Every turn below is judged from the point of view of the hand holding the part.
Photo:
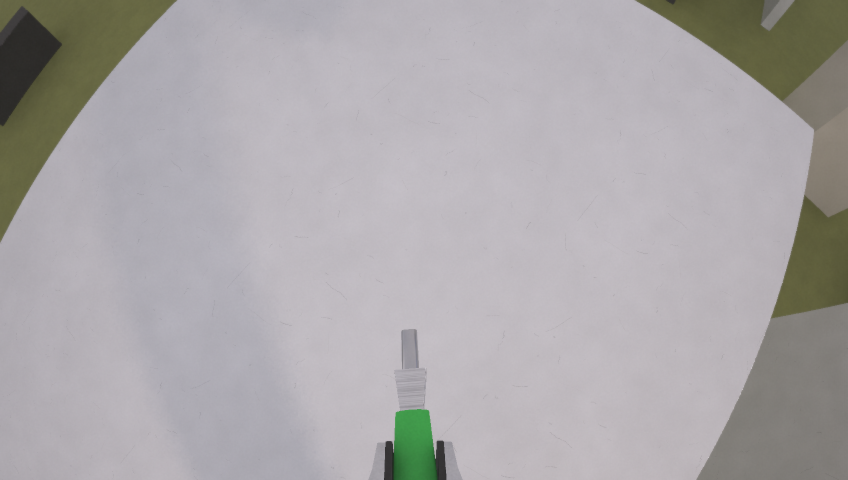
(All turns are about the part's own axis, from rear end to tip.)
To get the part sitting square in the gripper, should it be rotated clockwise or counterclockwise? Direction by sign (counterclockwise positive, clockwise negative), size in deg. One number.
-6
